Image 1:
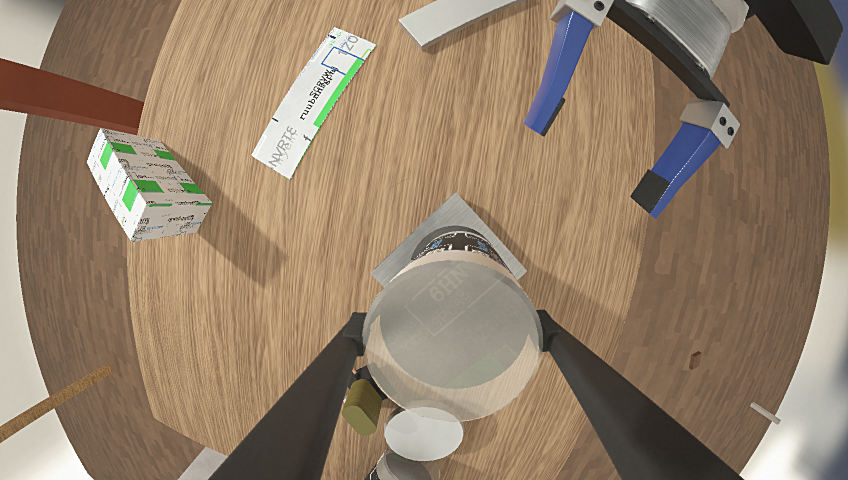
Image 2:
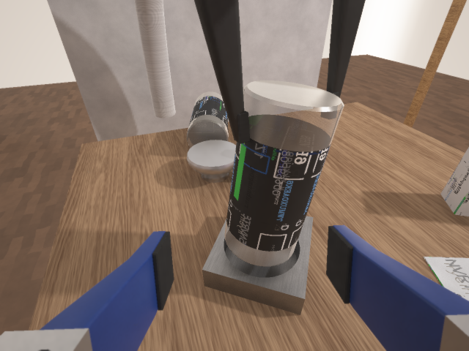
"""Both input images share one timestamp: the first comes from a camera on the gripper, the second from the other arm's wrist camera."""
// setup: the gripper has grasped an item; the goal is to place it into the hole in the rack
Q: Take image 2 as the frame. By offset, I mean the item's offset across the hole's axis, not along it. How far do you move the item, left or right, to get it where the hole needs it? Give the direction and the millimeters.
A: 2.3 mm right

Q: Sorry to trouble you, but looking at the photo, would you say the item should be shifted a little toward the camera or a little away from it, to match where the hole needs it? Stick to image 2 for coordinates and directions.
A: away

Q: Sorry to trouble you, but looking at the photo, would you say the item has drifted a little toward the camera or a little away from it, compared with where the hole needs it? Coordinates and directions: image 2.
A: toward

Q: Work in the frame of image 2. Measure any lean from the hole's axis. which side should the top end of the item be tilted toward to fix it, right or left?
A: left

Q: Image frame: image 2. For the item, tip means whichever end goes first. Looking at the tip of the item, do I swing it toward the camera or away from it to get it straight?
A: Away
